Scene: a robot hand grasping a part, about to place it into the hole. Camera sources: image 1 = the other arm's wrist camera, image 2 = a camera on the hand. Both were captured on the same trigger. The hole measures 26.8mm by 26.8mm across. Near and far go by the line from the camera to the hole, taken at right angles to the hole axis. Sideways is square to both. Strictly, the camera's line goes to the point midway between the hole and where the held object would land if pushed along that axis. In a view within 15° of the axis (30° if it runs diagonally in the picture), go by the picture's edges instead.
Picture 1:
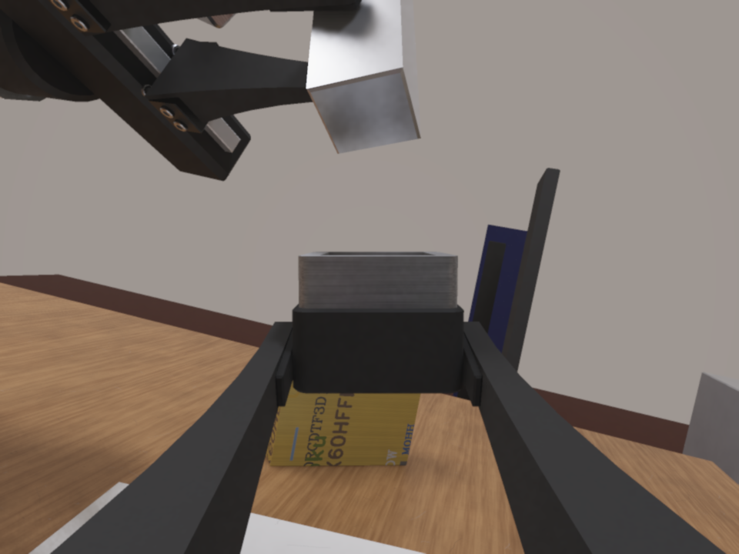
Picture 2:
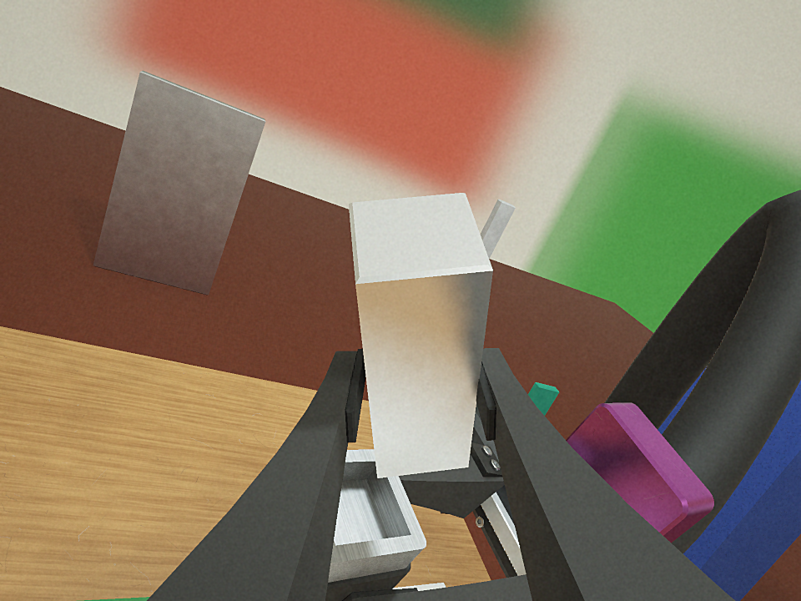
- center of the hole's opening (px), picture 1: (377, 253)
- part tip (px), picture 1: (366, 117)
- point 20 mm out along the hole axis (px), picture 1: (377, 174)
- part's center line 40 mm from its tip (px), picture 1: (367, 16)
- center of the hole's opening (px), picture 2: (360, 498)
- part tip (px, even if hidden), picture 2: (416, 434)
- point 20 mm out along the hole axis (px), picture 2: (391, 459)
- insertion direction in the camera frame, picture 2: [-0.48, 0.75, 0.46]
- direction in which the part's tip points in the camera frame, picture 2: [0.02, 0.71, 0.70]
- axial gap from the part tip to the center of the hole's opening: 3.46 cm
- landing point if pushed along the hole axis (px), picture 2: (360, 506)
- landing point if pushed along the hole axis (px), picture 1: (366, 253)
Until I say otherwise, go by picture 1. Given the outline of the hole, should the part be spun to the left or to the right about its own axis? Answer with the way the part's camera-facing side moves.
right
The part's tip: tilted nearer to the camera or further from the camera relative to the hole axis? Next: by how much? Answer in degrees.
nearer, 33°
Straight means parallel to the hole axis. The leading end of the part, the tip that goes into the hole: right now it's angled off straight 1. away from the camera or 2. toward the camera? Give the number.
2
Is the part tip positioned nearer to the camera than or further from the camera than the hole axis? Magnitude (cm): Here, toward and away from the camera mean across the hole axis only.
further, 0.11 cm
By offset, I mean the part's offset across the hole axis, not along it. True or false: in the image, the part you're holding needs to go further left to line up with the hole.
False
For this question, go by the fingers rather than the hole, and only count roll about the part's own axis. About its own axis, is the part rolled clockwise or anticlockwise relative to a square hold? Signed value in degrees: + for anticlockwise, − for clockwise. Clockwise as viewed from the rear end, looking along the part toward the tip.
6
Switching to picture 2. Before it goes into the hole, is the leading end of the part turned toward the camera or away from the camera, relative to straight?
away
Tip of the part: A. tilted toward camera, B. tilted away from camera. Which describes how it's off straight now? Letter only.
B
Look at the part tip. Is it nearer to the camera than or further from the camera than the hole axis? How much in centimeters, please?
nearer, 0.25 cm
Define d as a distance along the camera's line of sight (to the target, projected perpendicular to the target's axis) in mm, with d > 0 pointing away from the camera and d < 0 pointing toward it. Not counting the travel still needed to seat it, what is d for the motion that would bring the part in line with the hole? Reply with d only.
2.5
